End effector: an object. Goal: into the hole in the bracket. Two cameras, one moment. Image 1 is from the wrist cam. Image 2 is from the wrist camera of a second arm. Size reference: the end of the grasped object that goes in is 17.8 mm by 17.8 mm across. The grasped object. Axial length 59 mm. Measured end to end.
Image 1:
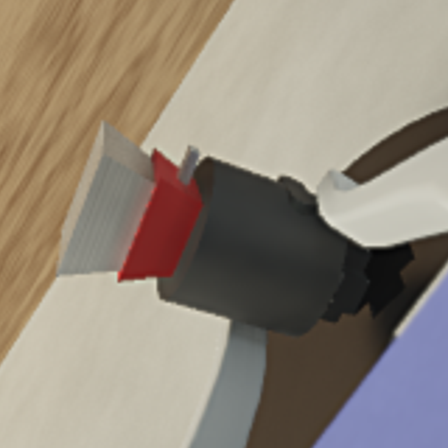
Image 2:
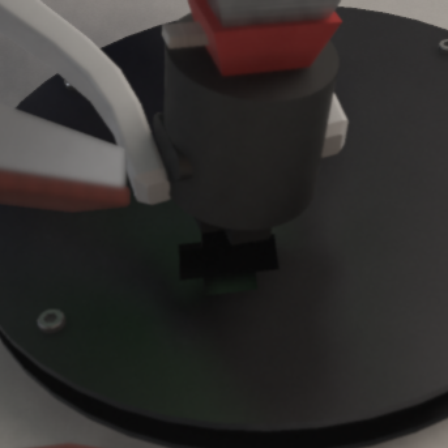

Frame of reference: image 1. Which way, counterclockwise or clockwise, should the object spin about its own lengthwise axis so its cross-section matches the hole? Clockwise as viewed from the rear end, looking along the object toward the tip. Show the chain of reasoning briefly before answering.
Across its tip, its midline runs from [332, 313] to [366, 245]
Matched to the hole, that would run from [330, 306] to [369, 251]
So it's rolled about 16° counterclockwise
Answer: Clockwise

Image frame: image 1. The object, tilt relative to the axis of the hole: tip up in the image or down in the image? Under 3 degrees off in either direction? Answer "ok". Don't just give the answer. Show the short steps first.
Tip at [349, 279]
50 mm back along its center line: [125, 208]
If it were straight, that would be at [145, 175]
The difference has a component of 39.5 px down in the image
At about 5.31 px/mm, that's 39.5 / 5.31 = 7.4 mm
Its rear end leans asin(7.4 / 50) = 9° that way, so its tip points up in the image
Answer: Up

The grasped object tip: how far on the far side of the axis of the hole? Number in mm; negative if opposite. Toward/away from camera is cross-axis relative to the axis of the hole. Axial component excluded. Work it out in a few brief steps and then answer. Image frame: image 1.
Image 1: tip at [349, 279], hole at [378, 271]
Image 2: tip at [235, 213], hole at [228, 256]
Let g be the gap along the axis, d the offset away from image 1's camera, and s the offset downward in image 1
s ≈ 4.5 mm
In image 1 it looks 4.8 mm out along the axis: 0.83 g + 0.56 d - 0.01 s = 4.8
In image 2 it looks 8.4 mm out along the axis: 0.71 g - 0.62 d + 0.33 s = 8.4
Solving: g = 7.5 mm, d = -2.5 mm
Answer: -2.5

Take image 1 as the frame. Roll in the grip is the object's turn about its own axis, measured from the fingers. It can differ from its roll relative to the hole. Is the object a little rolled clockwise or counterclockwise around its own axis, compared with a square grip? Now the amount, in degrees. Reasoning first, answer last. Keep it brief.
Across its tip, its midline runs from [332, 313] to [366, 245]
Square in the fingers, that would run from [332, 312] to [366, 246]
So it's rolled about 1° counterclockwise
Answer: Counterclockwise, 1 degree

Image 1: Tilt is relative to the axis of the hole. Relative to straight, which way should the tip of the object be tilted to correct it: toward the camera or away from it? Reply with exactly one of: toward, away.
away

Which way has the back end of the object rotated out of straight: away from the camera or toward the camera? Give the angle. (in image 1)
Away from the camera, 6°
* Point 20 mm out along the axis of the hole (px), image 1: [308, 234]
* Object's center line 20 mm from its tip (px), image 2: [244, 134]
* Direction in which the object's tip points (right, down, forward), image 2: [-0.16, 0.66, 0.73]
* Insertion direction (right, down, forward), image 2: [0.02, 0.66, 0.75]
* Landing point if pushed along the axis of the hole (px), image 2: [239, 240]
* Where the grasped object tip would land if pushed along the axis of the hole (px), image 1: [375, 293]
